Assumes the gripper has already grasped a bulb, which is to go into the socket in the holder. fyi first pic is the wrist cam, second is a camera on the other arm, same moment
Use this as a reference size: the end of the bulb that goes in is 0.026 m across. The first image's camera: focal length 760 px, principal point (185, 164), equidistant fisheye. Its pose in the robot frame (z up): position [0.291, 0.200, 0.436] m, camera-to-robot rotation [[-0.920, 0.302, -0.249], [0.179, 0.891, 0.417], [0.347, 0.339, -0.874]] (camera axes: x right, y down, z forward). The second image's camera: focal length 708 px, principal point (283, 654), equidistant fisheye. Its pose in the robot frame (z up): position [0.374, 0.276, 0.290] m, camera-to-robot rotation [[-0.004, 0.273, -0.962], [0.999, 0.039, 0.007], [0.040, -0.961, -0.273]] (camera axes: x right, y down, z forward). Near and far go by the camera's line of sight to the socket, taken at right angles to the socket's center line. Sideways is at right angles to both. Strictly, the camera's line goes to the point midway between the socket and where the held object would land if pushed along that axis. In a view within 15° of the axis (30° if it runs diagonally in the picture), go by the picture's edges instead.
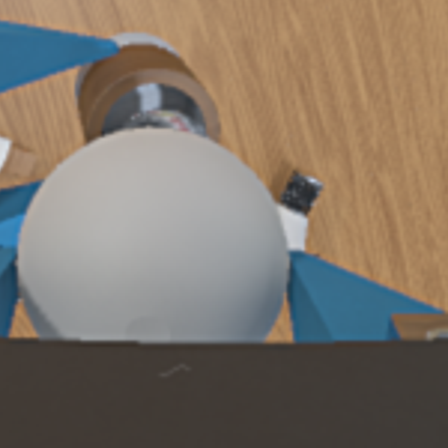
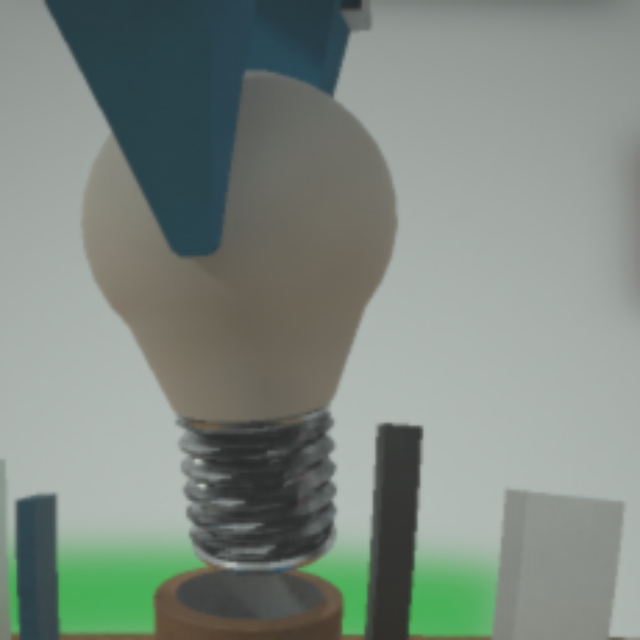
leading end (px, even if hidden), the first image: (161, 158)
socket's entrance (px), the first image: (154, 135)
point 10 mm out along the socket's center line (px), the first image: (161, 149)
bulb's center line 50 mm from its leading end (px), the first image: (154, 250)
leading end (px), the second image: (264, 542)
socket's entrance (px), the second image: (249, 591)
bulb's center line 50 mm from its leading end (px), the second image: (241, 250)
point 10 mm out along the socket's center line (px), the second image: (250, 538)
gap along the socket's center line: 9.4 mm
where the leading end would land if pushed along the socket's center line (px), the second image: (263, 593)
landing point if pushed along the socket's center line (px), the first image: (154, 144)

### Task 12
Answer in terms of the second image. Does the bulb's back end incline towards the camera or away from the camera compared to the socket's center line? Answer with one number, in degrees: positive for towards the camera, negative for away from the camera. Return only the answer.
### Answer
10

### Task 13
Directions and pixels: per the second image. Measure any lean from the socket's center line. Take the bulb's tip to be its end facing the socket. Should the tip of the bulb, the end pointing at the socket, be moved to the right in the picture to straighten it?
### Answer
No

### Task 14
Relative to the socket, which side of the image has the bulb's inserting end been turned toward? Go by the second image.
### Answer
Right

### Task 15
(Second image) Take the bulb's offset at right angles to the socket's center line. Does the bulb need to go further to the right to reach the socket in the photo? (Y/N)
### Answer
N

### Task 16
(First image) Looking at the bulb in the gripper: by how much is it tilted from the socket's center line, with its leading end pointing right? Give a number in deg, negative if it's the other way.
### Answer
9

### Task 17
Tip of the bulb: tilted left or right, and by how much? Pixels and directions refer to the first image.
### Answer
Right by 9°
